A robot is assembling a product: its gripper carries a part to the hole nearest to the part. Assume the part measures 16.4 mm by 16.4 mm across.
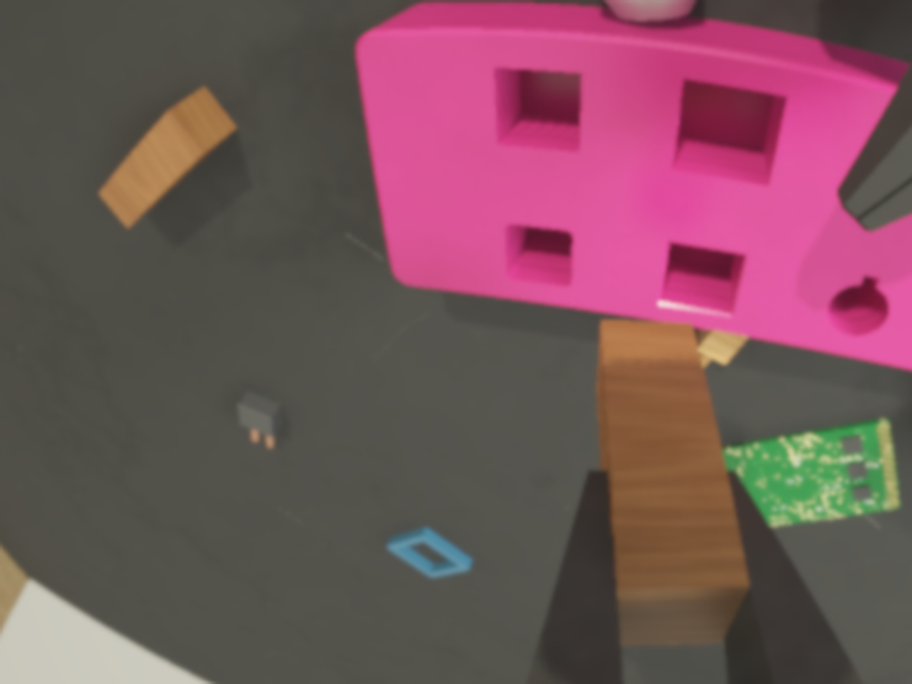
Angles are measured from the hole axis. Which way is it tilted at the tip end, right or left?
left

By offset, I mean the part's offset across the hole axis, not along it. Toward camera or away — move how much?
1.9 mm away from the camera.

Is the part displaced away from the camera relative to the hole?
No

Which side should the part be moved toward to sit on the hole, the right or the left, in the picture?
right

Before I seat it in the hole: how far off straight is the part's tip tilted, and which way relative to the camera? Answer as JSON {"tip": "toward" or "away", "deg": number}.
{"tip": "away", "deg": 4}

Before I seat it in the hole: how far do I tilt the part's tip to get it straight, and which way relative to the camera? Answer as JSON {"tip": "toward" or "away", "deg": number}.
{"tip": "toward", "deg": 4}

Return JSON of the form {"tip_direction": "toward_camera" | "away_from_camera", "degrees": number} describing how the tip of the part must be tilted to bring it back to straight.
{"tip_direction": "toward_camera", "degrees": 4}
